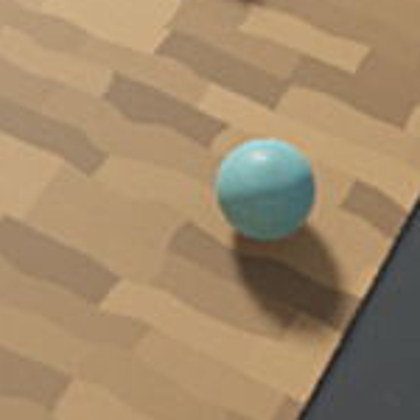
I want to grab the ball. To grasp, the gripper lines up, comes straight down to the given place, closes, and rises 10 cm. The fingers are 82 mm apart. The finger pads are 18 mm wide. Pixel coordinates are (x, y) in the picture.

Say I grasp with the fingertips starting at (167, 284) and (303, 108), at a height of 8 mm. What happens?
It's held firmly, and lifts cleanly.
